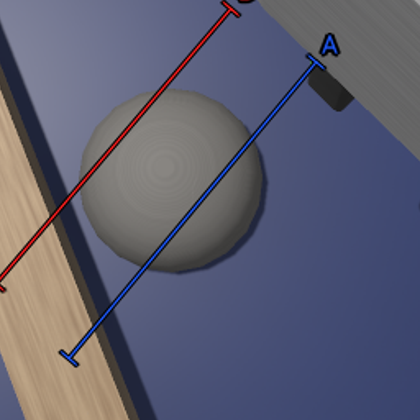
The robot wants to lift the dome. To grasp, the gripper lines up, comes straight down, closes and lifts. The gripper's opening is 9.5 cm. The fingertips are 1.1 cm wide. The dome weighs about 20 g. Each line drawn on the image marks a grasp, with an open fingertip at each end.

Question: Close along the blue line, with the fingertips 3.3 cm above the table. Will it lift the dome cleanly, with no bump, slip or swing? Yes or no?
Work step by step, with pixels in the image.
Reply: Open fingertips: (68, 358) and (316, 62)
Way in: clear.
Between the pads: nothing. They close 0.9 cm short of it.
Answer: No
